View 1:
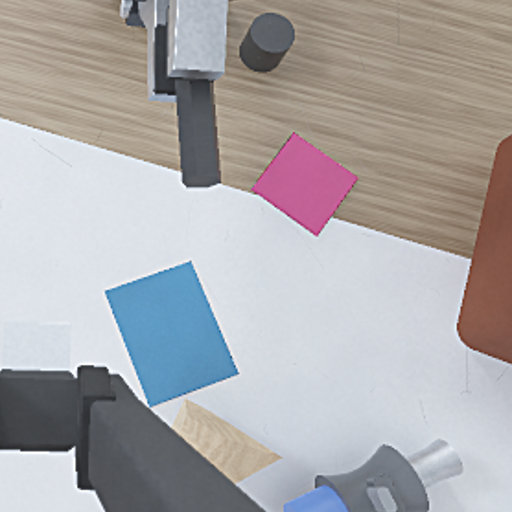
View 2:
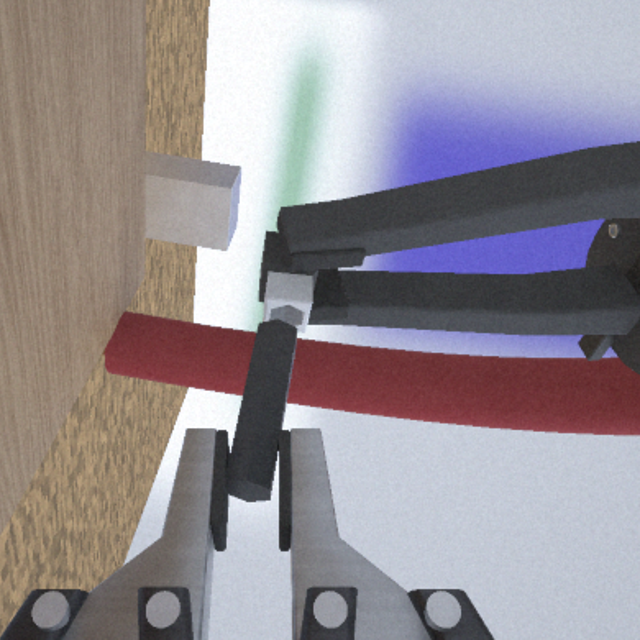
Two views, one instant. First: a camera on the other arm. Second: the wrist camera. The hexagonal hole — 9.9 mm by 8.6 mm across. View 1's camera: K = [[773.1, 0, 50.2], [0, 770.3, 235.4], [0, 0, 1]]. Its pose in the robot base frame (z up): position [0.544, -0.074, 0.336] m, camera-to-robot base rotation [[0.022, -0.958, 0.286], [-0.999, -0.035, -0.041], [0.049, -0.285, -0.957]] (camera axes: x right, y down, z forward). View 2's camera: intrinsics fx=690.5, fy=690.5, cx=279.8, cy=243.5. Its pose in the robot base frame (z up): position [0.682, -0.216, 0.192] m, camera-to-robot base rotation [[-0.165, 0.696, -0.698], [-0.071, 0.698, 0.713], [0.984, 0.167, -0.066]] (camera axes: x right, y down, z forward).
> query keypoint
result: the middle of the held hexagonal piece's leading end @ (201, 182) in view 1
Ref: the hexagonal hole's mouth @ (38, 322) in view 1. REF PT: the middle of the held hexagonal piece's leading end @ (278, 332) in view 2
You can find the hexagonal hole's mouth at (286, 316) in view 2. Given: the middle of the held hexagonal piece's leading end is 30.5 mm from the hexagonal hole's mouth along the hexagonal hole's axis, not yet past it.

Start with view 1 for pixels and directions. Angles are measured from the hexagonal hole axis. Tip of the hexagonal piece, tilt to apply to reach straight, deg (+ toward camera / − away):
-7°

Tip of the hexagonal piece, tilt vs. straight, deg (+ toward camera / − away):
7°

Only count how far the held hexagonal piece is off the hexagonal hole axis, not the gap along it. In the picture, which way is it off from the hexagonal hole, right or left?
right

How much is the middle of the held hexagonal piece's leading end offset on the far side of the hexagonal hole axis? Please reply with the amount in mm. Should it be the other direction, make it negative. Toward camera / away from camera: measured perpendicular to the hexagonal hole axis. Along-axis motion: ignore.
8.0

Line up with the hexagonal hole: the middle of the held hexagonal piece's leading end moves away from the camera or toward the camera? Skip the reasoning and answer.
toward

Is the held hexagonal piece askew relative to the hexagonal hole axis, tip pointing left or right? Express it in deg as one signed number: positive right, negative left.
3
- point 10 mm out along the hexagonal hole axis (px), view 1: (40, 272)
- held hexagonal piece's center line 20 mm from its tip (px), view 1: (195, 95)
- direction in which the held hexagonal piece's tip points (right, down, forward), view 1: [0.02, 0.96, -0.27]
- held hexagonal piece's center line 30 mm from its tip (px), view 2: (248, 483)
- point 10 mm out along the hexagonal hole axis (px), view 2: (285, 348)
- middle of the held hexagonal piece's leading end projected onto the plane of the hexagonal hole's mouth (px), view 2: (282, 221)
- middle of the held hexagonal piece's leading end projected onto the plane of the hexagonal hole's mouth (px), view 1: (201, 328)

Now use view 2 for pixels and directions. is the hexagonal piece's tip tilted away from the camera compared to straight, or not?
no

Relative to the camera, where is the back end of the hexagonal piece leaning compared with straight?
Away from the camera
